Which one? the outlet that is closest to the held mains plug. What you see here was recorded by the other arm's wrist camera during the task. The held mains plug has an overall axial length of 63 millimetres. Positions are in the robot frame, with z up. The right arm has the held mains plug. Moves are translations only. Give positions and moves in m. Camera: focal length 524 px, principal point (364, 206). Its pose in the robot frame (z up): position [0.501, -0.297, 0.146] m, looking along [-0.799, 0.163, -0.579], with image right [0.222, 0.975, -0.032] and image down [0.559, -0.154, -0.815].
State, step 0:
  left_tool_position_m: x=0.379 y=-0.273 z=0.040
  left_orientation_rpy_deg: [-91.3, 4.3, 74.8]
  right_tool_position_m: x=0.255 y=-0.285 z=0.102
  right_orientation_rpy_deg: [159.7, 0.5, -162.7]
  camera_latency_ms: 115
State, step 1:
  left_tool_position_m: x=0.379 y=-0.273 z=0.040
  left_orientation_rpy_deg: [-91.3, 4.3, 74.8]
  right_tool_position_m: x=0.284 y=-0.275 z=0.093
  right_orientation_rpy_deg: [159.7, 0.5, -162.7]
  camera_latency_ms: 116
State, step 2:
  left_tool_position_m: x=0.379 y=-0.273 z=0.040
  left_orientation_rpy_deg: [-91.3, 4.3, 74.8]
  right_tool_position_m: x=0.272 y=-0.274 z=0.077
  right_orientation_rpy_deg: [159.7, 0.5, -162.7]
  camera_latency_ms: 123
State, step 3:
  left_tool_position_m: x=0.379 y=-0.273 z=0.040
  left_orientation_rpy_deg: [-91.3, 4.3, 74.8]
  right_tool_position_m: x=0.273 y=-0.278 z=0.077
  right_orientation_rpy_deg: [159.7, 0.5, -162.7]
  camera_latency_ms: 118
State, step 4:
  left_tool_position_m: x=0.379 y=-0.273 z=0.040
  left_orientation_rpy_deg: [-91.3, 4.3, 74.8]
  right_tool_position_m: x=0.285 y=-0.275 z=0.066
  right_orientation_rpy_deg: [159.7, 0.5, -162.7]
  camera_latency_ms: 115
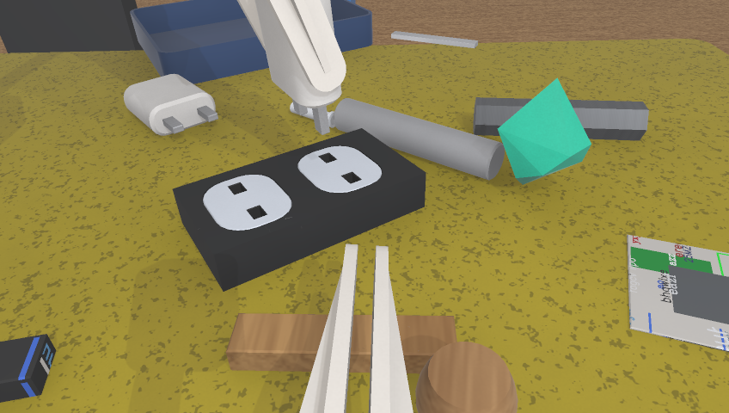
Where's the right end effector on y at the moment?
-0.275 m

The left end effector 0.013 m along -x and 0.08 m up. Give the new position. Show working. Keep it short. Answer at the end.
Now at x=0.379 y=-0.273 z=0.040
Move by x=-0.013 y=0.000 z=0.080
x: 0.379 - 0.013 = 0.366
y: -0.273 + 0.000 = -0.273
z: 0.040 + 0.080 = 0.120
So: x=0.366 y=-0.273 z=0.120
